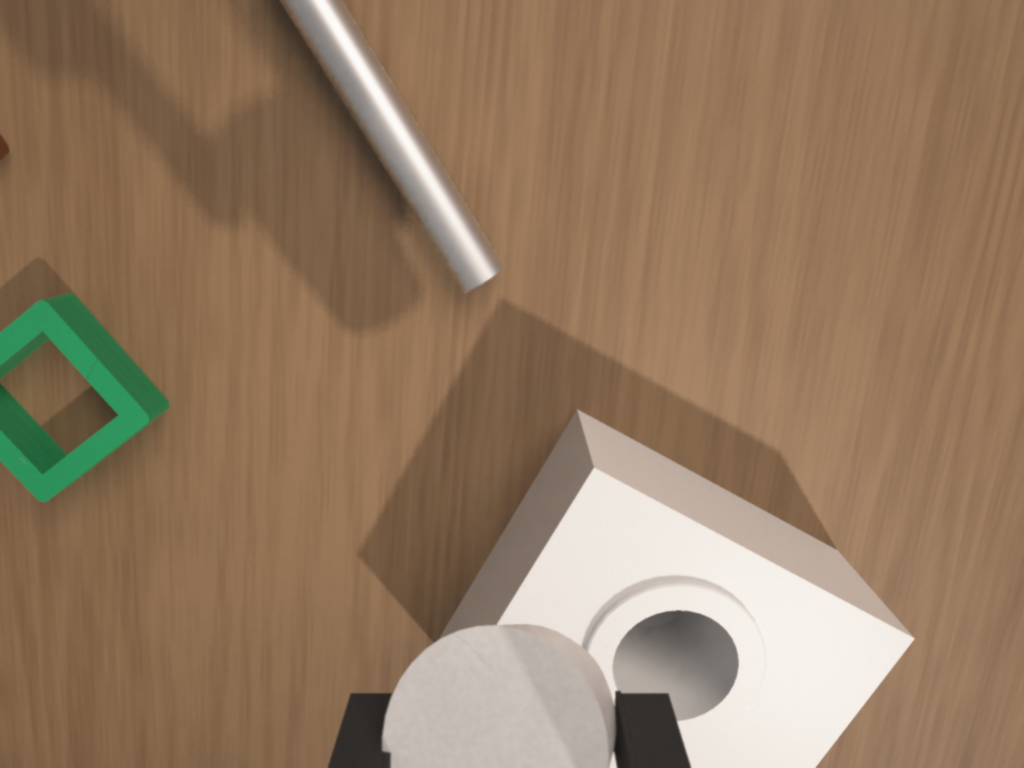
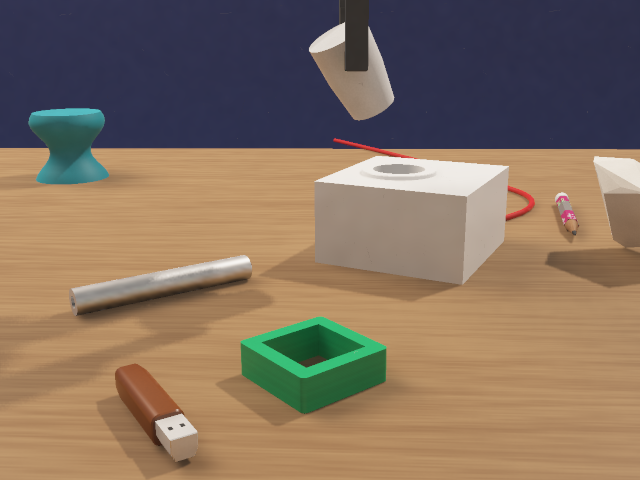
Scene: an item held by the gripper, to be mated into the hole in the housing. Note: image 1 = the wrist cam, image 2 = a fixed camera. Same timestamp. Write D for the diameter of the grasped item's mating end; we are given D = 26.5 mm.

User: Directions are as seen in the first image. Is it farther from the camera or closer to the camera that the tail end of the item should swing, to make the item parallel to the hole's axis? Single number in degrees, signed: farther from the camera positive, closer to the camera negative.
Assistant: 30
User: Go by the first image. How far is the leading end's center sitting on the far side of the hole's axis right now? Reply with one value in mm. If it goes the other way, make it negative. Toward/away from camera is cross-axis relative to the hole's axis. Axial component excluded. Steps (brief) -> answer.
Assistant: The first image: leading end at (546, 701), hole at (675, 666)
The second image: leading end at (373, 107), hole at (399, 168)
Let g be the gap along the axis, d the offset away from the first image's camera, and s the offset to the right in the first image
s ≈ -24.7 mm
In the first image it looks -0.7 mm out along the axis: 0.58 g + 0.81 d + 0.09 s = -0.7
In the second image it looks 28.2 mm out along the axis: 0.98 g + 0.07 d + 0.18 s = 28.2
Solving: g = 35.0 mm, d = -23.2 mm
Answer: -23.2
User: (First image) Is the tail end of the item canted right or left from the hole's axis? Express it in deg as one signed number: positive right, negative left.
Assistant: -7
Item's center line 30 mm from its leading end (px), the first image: (505, 734)
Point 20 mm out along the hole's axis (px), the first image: (696, 729)
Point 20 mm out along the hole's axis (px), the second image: (399, 129)
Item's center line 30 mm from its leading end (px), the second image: (344, 50)
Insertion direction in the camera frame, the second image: [0.01, 0.96, 0.28]
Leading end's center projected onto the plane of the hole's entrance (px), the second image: (372, 180)
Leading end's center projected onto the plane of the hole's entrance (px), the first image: (538, 594)
